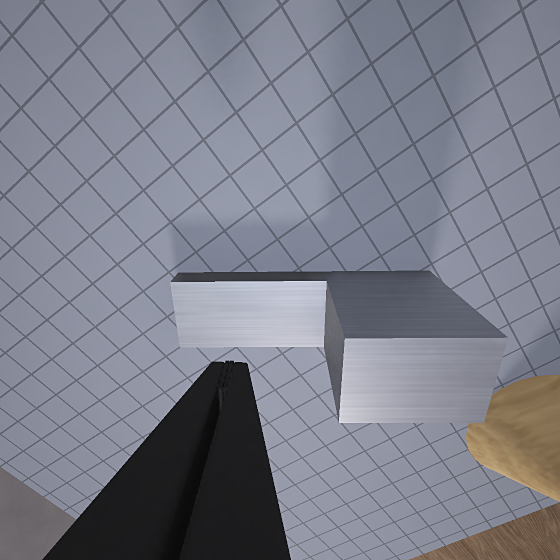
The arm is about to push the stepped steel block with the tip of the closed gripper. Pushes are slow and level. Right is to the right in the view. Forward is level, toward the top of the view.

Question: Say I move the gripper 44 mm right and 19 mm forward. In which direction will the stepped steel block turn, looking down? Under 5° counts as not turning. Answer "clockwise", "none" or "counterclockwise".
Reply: clockwise

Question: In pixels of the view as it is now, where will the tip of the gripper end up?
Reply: [351, 335]

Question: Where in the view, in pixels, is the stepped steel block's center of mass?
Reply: [356, 328]
